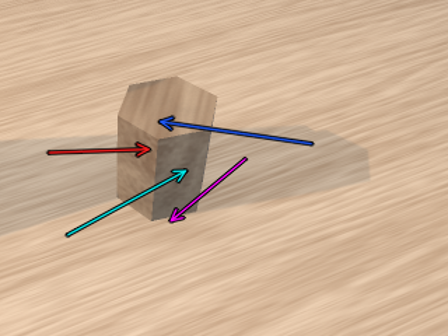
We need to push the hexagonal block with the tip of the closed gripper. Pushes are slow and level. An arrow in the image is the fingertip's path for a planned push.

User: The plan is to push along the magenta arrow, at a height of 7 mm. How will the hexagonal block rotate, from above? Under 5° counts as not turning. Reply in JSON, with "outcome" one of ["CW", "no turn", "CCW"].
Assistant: {"outcome": "CW"}
